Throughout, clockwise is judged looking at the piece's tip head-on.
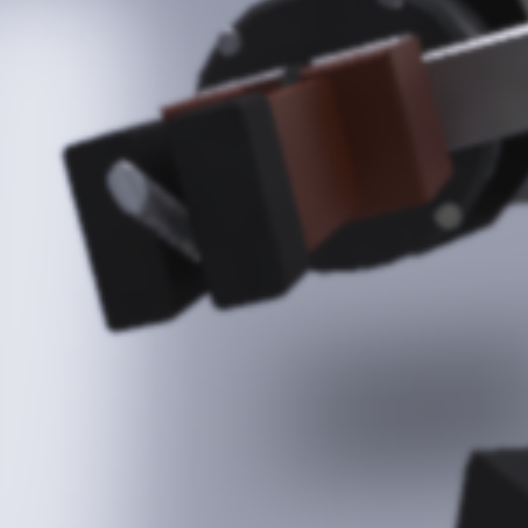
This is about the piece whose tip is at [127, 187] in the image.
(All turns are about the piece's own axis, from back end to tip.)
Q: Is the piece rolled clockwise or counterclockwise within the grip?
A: Counterclockwise
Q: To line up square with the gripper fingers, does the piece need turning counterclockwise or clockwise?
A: Clockwise
